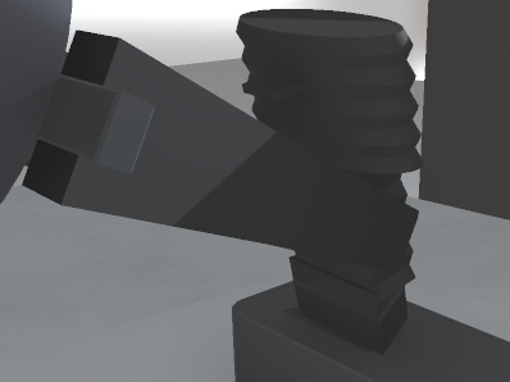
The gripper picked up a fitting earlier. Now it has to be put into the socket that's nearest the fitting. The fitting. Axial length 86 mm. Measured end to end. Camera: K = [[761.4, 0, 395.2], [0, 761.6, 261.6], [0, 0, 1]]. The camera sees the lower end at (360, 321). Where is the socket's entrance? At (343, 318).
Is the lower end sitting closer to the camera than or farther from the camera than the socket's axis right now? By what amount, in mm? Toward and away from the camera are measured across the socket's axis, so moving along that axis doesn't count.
closer, 5.5 mm
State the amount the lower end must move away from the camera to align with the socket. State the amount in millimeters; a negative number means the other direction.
5.5
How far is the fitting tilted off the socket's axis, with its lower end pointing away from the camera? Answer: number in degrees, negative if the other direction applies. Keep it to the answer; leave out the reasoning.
8
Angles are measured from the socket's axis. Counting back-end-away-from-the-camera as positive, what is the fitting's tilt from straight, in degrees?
-8 degrees
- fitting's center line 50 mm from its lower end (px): (336, 162)
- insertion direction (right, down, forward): [-0.04, 0.93, 0.37]
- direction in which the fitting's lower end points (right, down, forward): [0.10, 0.86, 0.51]
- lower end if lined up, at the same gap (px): (343, 313)
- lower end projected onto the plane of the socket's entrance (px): (360, 326)
